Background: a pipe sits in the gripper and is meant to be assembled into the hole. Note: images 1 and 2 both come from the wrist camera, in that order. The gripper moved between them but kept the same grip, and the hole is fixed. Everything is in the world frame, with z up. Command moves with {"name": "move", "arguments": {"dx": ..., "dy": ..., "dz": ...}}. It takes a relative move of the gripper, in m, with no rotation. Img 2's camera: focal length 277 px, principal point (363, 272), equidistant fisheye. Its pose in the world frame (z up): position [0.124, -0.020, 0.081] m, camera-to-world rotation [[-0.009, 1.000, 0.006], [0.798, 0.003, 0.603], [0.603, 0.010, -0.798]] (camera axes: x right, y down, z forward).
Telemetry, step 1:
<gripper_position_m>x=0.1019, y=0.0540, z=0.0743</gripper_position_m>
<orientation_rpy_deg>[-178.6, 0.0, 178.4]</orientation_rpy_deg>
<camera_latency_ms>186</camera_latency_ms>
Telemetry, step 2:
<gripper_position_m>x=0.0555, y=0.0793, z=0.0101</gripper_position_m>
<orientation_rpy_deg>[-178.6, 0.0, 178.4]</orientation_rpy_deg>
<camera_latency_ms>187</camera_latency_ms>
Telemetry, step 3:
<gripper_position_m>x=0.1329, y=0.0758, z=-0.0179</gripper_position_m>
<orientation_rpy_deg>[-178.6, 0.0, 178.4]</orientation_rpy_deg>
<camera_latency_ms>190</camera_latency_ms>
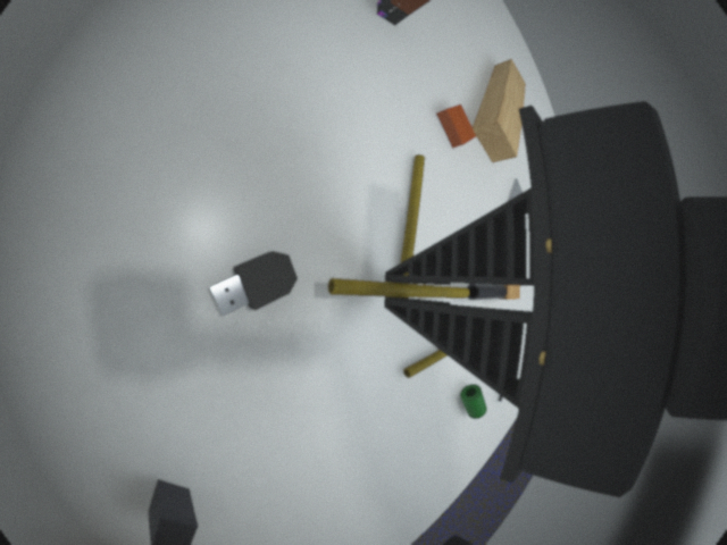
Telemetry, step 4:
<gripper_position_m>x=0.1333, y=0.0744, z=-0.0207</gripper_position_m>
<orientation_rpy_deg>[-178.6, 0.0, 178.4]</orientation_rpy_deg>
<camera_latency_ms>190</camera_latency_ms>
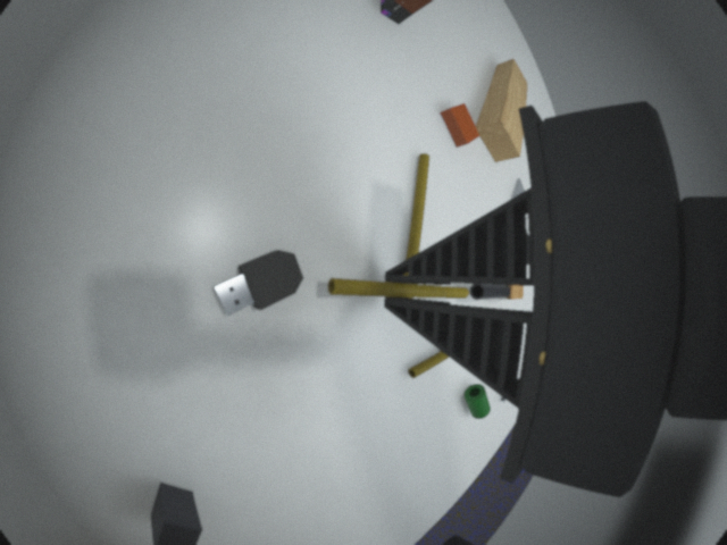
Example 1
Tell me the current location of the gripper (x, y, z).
x=0.1333, y=0.0744, z=-0.0207
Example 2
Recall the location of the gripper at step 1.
x=0.1019, y=0.0540, z=0.0743
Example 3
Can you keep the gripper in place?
{"name": "move", "arguments": {"dx": 0.0000, "dy": 0.0000, "dz": 0.0000}}
